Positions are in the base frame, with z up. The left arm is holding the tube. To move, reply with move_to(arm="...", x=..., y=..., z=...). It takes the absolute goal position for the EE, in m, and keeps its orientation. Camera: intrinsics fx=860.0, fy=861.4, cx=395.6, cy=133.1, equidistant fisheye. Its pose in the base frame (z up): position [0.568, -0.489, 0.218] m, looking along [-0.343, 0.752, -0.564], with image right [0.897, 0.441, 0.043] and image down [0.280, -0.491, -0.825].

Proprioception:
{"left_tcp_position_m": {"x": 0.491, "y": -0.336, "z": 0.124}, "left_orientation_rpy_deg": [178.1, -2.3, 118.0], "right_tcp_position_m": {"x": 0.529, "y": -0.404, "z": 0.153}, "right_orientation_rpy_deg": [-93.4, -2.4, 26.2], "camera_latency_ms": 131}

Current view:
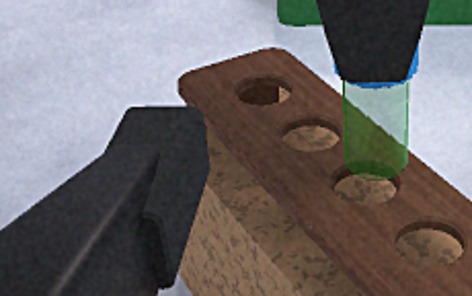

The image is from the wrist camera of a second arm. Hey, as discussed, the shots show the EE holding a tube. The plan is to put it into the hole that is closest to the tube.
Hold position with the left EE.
move_to(arm="left", x=0.491, y=-0.336, z=0.124)
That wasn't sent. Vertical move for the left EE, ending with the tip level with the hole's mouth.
move_to(arm="left", x=0.491, y=-0.336, z=0.118)
